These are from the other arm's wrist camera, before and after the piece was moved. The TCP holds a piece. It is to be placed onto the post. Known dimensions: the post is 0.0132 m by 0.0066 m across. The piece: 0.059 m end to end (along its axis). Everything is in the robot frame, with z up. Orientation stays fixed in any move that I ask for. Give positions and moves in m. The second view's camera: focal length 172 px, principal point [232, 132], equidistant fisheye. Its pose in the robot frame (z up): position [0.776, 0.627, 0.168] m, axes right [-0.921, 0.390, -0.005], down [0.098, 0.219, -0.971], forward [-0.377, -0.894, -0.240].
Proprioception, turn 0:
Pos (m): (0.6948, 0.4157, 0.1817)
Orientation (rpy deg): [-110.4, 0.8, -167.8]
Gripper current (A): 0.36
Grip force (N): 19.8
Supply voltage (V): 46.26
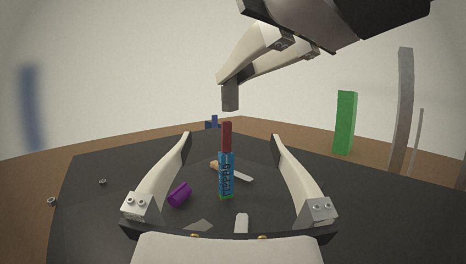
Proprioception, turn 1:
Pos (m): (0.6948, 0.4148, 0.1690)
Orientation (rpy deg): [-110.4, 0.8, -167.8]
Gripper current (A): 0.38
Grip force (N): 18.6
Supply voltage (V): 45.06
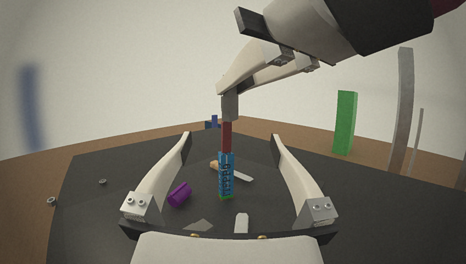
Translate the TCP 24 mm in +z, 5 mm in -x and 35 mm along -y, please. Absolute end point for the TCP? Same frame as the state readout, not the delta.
(0.6898, 0.3798, 0.1930)
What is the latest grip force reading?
18.6 N
